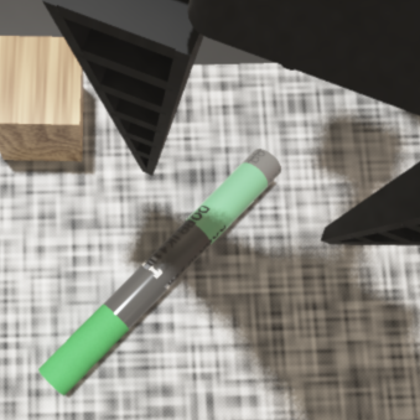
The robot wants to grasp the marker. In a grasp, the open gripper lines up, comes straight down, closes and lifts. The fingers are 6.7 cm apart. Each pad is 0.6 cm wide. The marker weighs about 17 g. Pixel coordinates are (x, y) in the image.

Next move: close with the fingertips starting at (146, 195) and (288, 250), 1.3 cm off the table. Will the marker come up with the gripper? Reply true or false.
false
